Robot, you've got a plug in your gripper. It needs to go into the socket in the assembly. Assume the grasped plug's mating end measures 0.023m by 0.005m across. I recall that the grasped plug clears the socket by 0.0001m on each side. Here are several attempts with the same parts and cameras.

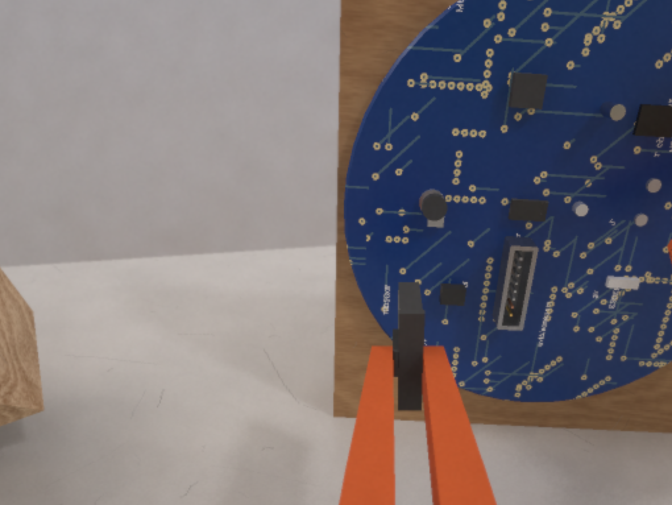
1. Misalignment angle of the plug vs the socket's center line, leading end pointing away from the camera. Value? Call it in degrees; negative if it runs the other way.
0

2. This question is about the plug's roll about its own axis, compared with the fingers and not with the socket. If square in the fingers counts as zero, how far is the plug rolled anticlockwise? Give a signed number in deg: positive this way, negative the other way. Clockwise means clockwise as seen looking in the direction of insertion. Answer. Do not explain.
0
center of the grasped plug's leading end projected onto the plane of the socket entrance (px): [405, 287]
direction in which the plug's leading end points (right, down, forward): [0.00, -0.48, 0.88]

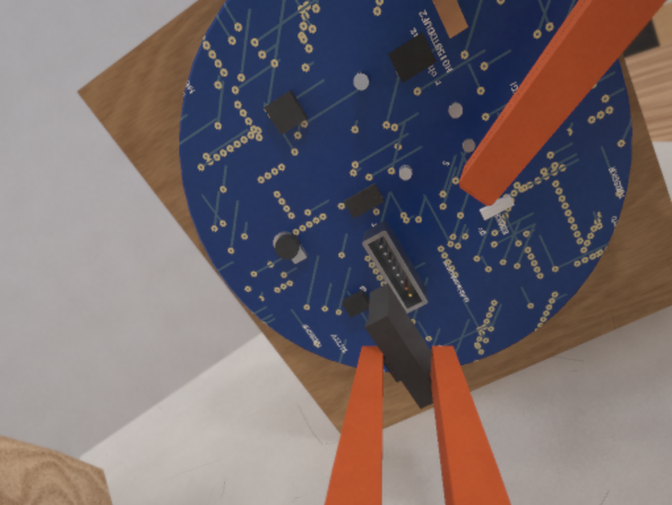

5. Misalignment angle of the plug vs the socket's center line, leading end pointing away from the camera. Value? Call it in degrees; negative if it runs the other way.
+1

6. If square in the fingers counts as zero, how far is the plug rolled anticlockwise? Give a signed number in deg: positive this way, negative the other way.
+30
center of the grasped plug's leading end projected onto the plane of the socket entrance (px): [404, 277]
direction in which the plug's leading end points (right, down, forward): [0.00, -0.50, 0.87]

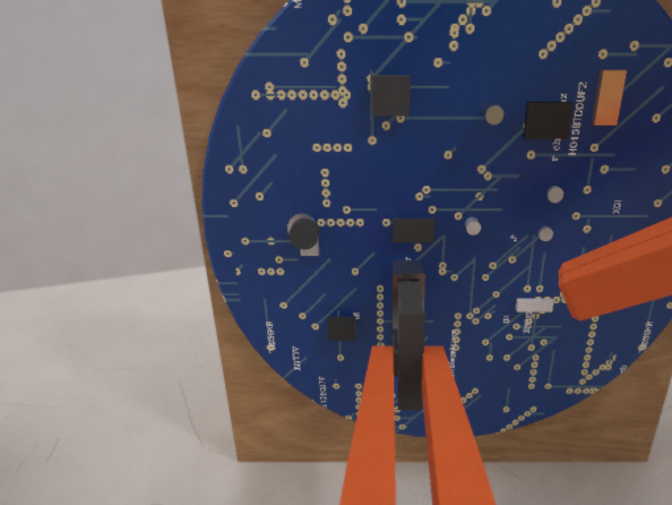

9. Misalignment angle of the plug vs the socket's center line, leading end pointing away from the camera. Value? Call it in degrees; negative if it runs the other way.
0

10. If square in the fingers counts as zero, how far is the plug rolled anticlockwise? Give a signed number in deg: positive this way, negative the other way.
0
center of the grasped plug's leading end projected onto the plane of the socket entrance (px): [408, 321]
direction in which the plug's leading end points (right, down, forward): [0.00, -0.50, 0.87]

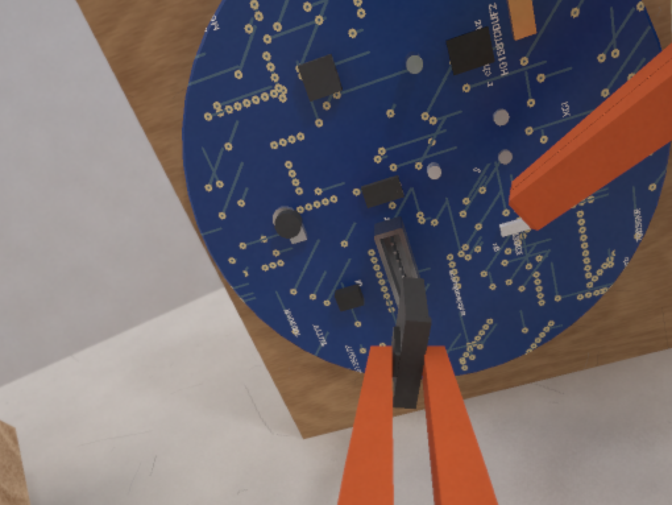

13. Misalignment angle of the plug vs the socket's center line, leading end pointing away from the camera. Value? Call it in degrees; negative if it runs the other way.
-4

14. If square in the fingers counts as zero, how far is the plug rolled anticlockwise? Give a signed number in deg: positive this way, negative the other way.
-6
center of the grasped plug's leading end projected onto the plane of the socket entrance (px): [404, 284]
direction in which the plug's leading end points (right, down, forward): [-0.02, -0.61, 0.80]

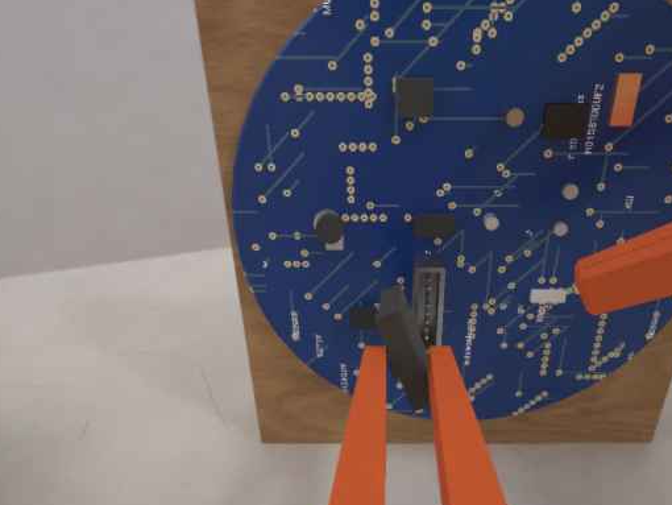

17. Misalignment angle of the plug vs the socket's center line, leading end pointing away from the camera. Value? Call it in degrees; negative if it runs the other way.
+7

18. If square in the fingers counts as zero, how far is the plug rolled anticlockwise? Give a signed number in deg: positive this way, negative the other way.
+21
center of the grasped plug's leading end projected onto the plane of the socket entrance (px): [406, 311]
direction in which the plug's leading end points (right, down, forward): [0.05, -0.43, 0.90]

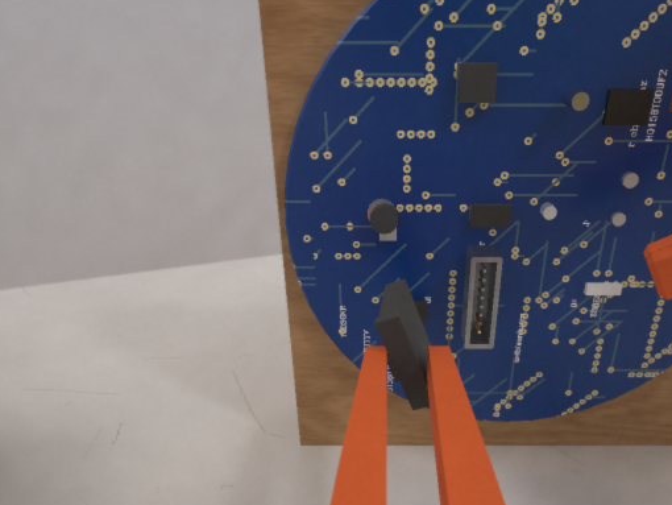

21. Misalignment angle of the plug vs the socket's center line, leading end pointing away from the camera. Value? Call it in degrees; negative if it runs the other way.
-2

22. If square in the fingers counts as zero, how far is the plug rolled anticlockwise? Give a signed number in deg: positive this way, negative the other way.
+21
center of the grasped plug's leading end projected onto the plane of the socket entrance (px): [410, 308]
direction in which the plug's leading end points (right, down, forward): [0.09, -0.55, 0.83]

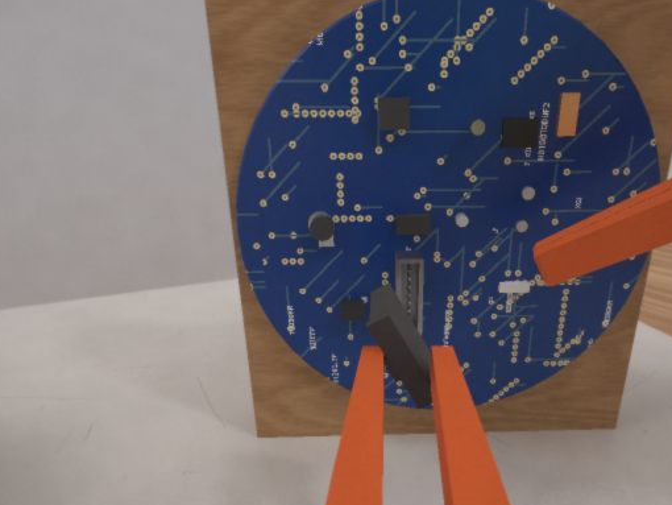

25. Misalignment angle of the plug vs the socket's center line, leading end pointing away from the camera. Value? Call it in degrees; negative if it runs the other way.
-3

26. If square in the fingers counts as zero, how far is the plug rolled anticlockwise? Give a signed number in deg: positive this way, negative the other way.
+29
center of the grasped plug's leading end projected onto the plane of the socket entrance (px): [396, 284]
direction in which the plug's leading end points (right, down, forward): [0.00, -0.50, 0.87]

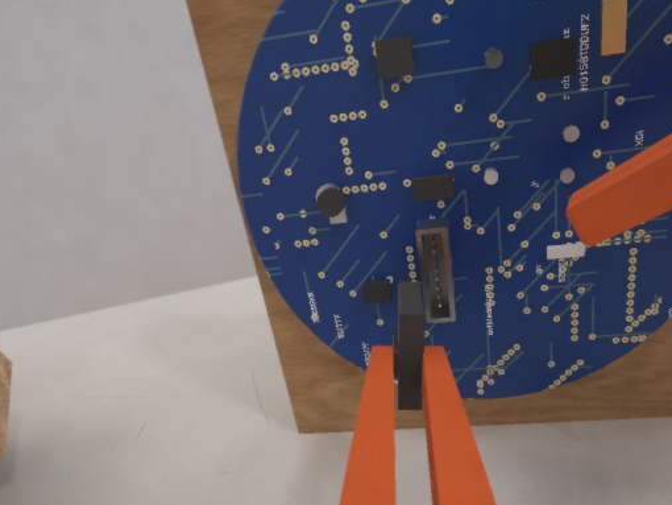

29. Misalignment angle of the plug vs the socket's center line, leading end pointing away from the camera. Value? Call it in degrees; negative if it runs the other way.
0

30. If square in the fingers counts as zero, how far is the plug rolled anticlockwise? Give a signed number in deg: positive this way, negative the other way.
0
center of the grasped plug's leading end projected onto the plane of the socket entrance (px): [411, 305]
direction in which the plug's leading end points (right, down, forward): [0.00, -0.50, 0.87]
